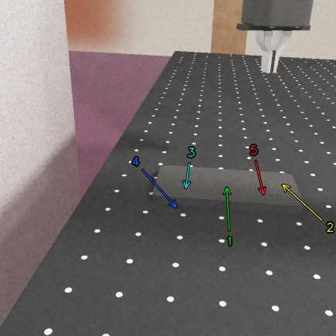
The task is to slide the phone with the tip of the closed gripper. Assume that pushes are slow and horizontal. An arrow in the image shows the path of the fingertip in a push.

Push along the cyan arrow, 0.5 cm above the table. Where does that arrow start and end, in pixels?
From (189, 163) to (185, 187)

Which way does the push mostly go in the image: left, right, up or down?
down

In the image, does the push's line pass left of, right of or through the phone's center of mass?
Left of it

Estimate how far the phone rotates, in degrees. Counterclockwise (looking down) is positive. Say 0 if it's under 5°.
29
